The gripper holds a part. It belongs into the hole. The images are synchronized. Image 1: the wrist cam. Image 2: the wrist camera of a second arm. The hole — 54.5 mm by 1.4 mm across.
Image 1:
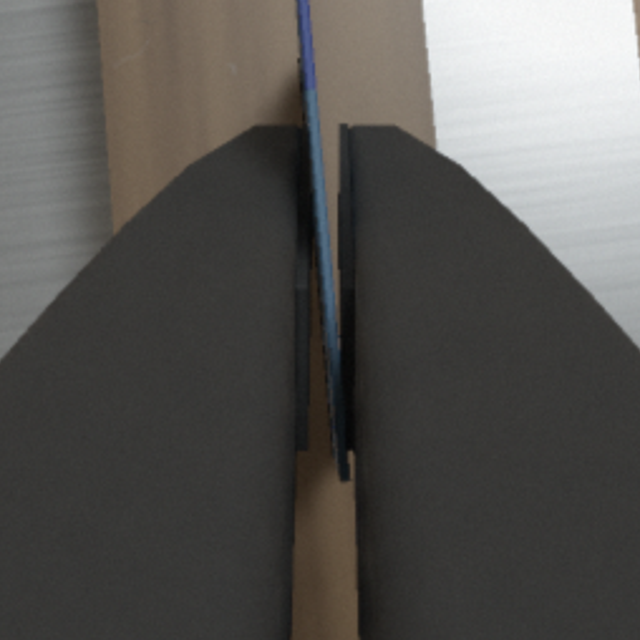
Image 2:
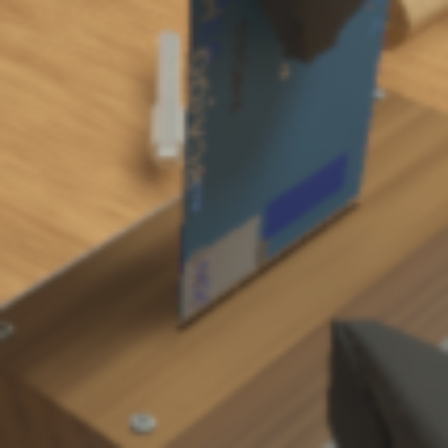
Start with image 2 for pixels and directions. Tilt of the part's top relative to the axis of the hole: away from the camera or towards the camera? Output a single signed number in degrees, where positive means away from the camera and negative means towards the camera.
0
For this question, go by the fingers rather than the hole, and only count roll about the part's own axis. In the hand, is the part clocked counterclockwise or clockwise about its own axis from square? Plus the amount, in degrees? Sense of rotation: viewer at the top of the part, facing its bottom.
Counterclockwise, 5°
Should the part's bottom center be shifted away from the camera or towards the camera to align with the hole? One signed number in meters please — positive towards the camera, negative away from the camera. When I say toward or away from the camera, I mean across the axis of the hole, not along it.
0.0000
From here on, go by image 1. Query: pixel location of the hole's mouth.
[319, 254]
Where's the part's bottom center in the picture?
[319, 253]
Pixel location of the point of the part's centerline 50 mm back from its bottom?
[318, 206]
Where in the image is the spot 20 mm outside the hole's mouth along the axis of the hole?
[319, 239]
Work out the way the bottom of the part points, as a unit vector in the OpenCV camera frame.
[0.00, 0.13, 0.99]
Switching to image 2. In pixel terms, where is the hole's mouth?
[273, 263]
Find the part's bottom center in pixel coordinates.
[274, 253]
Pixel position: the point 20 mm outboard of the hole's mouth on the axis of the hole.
[282, 172]
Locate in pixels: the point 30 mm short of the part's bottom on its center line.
[288, 111]
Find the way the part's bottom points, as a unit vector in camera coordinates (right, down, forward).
[-0.01, 0.74, 0.67]
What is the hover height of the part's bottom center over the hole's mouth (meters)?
0.0022 m
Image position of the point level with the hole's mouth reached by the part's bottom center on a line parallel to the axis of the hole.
[273, 263]
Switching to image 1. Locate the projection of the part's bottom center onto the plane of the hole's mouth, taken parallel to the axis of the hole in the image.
[319, 254]
